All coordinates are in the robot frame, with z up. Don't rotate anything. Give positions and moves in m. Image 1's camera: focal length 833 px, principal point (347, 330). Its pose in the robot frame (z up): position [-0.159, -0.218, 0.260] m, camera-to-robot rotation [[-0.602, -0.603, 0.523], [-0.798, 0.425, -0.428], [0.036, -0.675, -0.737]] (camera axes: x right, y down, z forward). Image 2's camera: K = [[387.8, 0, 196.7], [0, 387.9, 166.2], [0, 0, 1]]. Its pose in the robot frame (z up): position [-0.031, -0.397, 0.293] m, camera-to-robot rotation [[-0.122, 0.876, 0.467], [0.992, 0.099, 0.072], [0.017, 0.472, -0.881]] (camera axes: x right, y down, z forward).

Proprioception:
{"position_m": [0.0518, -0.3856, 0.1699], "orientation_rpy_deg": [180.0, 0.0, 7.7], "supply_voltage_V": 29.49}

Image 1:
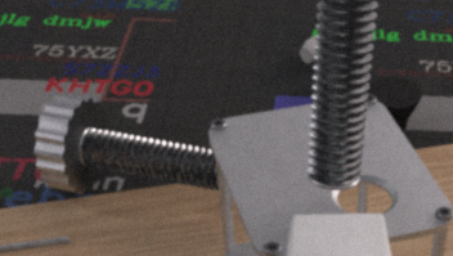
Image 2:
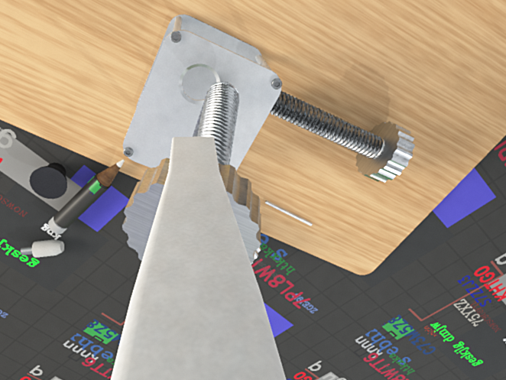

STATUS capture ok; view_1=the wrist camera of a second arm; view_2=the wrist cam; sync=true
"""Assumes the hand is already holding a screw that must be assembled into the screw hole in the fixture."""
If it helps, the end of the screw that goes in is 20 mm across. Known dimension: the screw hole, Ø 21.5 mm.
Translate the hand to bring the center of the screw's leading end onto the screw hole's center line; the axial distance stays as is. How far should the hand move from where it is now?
[-0.0021, -0.0140, 0.0000]
